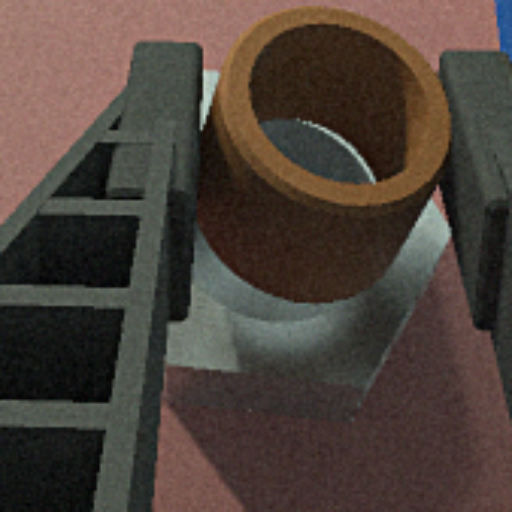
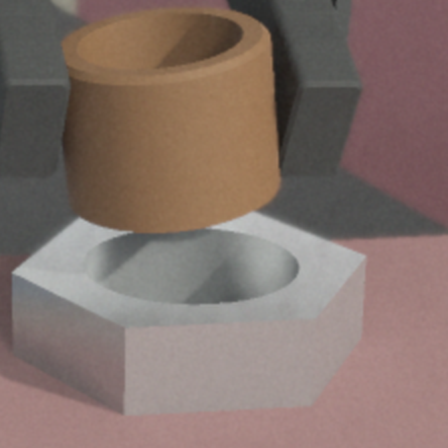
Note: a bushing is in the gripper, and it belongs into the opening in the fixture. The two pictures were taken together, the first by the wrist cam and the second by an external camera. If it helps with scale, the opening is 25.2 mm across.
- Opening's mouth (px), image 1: [275, 212]
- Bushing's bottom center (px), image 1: [298, 193]
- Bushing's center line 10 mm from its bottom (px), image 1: [320, 143]
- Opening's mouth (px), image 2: [190, 264]
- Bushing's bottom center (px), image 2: [173, 188]
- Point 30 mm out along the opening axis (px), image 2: [196, 10]
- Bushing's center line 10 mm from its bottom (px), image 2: [166, 107]
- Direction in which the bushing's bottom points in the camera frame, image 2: [0.12, 0.89, 0.44]
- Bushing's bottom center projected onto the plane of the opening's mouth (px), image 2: [172, 258]
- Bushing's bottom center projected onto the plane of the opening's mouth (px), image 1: [289, 230]
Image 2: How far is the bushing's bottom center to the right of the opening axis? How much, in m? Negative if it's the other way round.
-0.0022
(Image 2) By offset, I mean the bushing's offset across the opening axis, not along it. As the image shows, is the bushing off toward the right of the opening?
No
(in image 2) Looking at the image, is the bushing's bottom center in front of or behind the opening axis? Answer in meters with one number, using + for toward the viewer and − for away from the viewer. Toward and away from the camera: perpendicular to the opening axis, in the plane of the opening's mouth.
-0.0016
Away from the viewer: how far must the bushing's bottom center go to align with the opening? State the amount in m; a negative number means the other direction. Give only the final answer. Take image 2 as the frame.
-0.0016
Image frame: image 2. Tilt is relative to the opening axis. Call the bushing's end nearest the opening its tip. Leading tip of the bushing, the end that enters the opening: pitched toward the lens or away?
Away
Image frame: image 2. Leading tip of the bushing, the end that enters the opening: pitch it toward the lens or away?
Toward the lens
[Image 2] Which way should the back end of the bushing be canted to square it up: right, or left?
It should be canted right.
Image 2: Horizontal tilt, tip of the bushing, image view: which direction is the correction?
Left
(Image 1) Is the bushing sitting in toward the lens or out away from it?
in
